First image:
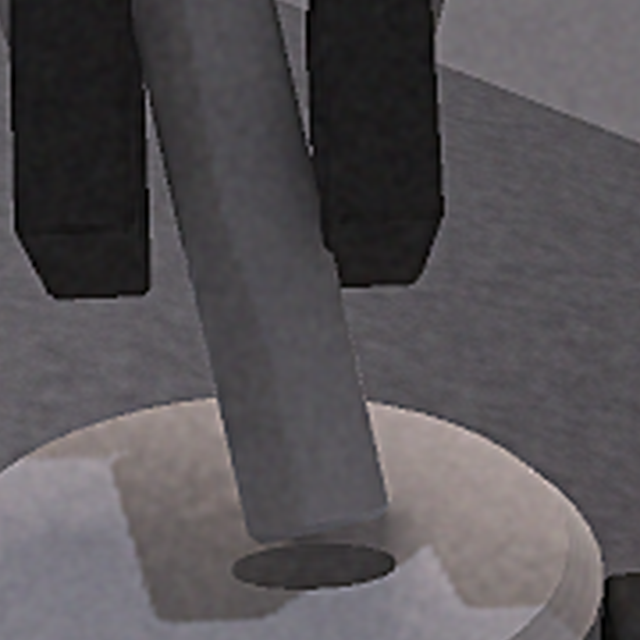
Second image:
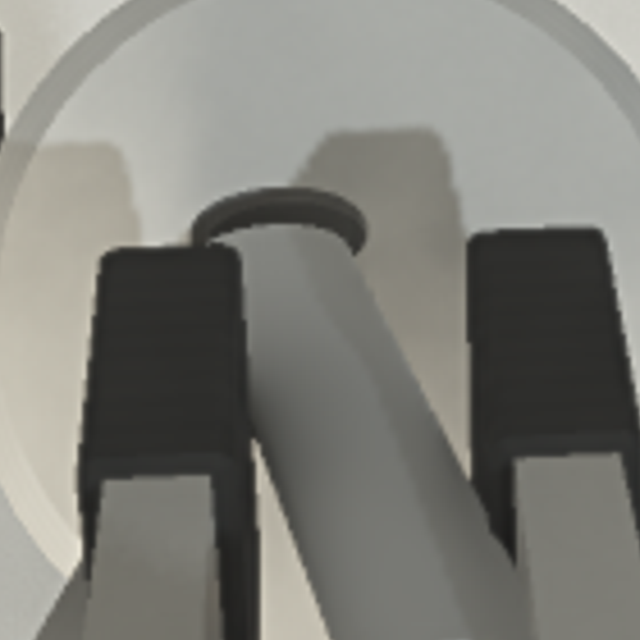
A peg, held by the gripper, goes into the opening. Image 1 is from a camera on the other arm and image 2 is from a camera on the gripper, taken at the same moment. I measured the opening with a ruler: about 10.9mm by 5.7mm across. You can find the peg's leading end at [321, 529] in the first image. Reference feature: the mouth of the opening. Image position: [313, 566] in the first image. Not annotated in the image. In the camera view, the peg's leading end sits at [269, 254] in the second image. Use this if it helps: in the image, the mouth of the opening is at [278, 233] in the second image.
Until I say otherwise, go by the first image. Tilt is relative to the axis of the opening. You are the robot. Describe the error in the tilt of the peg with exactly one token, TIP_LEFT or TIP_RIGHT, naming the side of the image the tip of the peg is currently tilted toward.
TIP_RIGHT

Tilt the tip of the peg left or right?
Left

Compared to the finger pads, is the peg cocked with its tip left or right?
Right

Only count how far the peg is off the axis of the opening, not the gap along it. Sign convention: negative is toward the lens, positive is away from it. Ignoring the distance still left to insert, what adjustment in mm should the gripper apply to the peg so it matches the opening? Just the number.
-1.3

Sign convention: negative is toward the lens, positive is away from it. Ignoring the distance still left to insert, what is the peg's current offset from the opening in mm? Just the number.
1.3

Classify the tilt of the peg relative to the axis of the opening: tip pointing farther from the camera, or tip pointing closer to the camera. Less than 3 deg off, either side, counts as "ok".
Closer

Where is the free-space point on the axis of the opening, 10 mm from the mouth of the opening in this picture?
[309, 431]

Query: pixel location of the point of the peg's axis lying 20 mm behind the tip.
[253, 232]

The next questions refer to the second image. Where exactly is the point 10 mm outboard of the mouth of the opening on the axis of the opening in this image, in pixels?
[273, 225]

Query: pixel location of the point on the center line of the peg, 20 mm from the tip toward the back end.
[332, 397]

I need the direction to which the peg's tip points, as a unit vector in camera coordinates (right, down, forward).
[-0.24, -0.30, 0.92]

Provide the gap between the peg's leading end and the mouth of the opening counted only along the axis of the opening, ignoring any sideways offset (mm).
2.0

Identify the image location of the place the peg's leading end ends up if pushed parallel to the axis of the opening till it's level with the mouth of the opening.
[270, 256]

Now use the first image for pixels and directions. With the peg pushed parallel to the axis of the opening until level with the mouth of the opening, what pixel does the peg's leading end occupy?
[321, 555]

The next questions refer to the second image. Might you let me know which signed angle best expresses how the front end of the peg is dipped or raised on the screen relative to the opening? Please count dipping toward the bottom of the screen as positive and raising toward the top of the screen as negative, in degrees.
-24°

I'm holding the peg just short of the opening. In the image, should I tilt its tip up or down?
Down
